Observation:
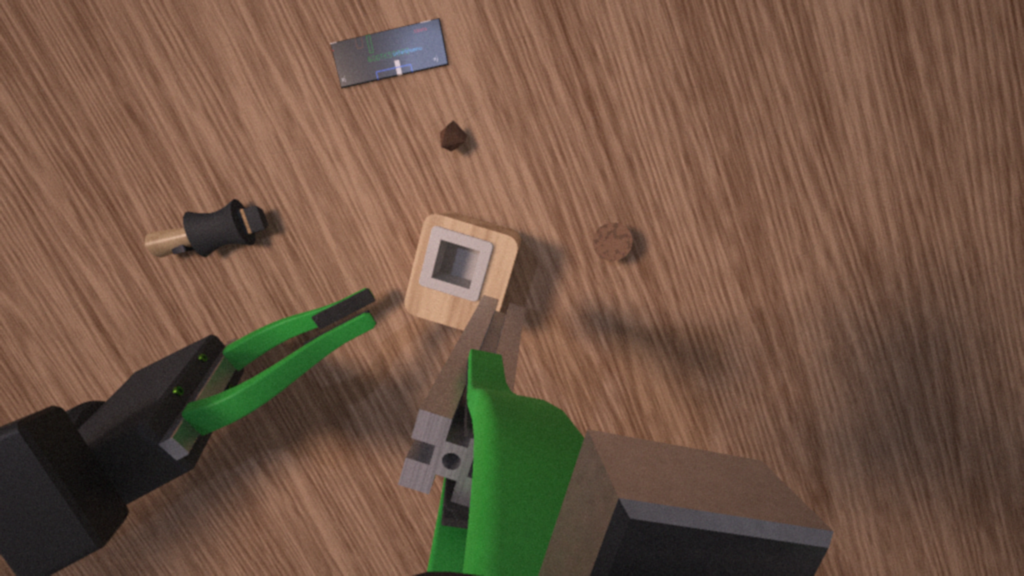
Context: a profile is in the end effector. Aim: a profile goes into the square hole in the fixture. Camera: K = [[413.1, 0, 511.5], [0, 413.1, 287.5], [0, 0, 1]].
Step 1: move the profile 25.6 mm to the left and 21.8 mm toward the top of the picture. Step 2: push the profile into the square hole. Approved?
Yes. It's already straight, so go ahead.

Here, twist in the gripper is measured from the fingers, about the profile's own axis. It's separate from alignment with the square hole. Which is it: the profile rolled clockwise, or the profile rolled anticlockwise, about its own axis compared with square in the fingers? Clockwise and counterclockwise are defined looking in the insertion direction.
Clockwise
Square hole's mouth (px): (455, 264)
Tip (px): (498, 320)
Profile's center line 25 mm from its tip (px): (492, 338)
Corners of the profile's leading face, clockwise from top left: (483, 294), (524, 307), (512, 346), (472, 333)
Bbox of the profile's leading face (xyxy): [472, 294, 524, 346]
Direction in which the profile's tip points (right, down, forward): [0.07, -0.22, 0.97]

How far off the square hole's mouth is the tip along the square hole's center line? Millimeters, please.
Hard to tell from nearly end-on: probably 25 to 48 mm. A side view would settle it.
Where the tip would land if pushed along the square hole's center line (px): (503, 305)
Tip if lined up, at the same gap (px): (442, 274)
